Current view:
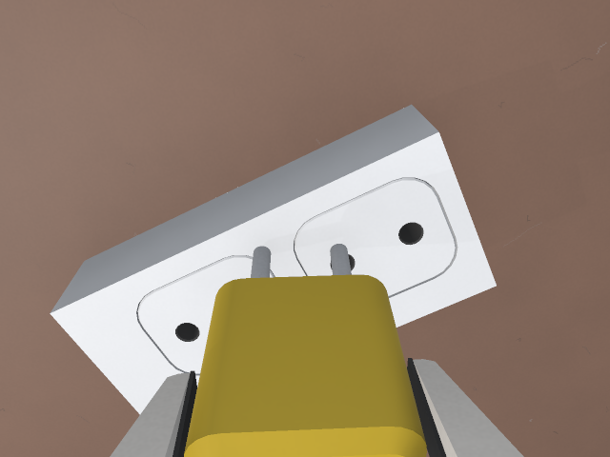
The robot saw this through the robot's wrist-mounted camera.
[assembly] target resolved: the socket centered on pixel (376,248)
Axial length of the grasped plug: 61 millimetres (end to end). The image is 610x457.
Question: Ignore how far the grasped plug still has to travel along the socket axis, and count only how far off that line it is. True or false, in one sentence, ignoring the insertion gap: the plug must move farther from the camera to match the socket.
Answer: True, it must move farther from the camera.
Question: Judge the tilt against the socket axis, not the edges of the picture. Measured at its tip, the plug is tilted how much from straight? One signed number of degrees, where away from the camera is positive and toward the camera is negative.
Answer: -4°
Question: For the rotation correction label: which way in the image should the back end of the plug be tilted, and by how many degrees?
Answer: Right, 2°
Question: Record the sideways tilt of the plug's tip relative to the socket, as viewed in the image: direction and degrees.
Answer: Right, 2°
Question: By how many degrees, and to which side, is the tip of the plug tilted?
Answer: 2° to the right
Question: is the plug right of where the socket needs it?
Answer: no
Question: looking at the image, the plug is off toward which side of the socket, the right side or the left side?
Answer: the left side
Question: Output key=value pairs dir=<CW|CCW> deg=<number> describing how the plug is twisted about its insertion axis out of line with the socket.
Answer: dir=CW deg=24
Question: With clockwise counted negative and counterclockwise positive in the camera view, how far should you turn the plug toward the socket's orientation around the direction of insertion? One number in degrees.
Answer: +24°
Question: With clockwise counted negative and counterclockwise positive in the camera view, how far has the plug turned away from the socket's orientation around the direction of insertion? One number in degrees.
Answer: -24°
